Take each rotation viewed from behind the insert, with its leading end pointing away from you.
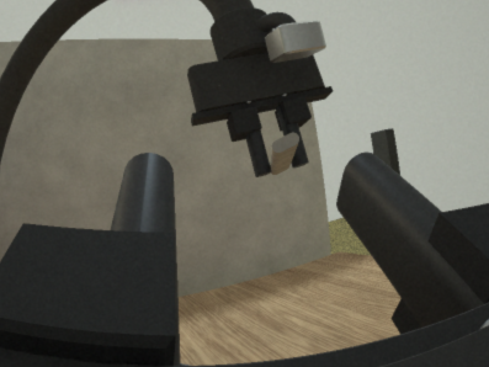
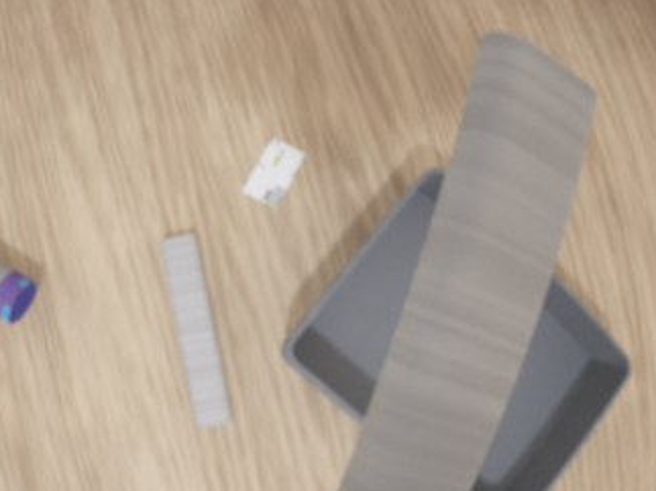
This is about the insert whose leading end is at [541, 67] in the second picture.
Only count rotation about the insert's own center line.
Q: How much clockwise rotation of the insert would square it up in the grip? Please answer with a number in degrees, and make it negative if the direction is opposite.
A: -10
